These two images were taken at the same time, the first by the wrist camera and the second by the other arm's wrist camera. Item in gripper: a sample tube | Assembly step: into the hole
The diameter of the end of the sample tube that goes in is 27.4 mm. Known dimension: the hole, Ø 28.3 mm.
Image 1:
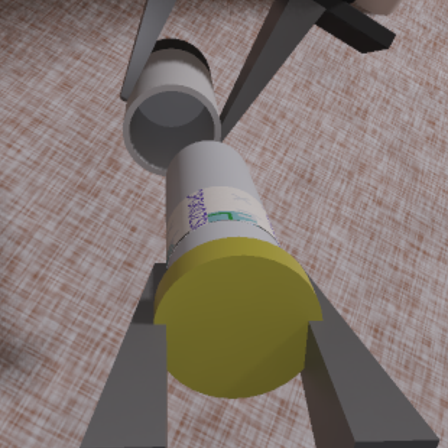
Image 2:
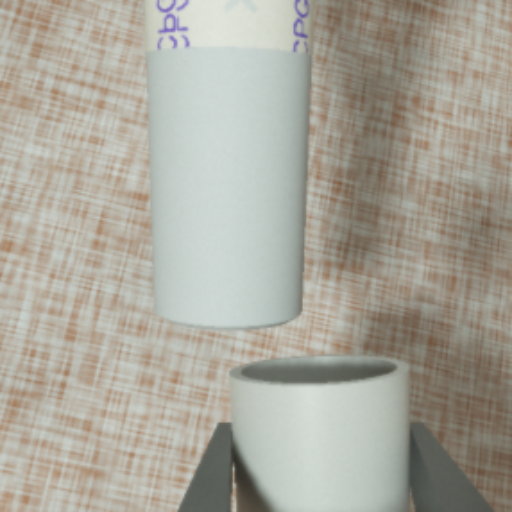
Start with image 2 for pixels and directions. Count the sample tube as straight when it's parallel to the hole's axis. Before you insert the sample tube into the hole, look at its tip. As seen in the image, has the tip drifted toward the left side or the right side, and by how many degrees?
The left side, 3.8 degrees
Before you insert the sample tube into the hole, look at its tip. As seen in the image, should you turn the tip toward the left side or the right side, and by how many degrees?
The right side, 3.8 degrees
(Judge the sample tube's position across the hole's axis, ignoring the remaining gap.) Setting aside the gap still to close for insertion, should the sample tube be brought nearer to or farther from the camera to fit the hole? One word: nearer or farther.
nearer
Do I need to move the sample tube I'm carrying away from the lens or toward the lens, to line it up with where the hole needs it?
I need to move it toward the lens.
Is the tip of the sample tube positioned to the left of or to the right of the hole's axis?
Left
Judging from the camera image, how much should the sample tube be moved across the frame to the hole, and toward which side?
16 mm toward the right
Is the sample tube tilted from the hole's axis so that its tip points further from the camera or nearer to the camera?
Further
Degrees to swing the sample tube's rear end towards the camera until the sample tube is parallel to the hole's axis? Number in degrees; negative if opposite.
-7.4
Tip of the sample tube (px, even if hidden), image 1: (207, 180)
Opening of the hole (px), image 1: (172, 132)
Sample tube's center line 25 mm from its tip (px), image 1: (213, 209)
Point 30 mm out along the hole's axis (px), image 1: (173, 174)
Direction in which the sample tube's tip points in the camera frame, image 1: [-0.04, -0.43, 0.90]
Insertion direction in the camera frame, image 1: [-0.03, -0.56, 0.83]
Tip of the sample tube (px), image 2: (228, 314)
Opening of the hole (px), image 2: (318, 368)
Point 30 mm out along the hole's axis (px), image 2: (313, 196)
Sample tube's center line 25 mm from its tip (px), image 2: (229, 173)
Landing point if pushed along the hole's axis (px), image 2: (231, 367)
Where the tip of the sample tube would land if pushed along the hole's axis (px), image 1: (205, 167)
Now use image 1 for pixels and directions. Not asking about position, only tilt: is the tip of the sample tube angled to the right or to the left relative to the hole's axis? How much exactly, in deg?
1.0° left
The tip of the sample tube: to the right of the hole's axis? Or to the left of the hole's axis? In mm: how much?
10 mm right
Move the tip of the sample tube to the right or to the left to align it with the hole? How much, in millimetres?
10 mm left
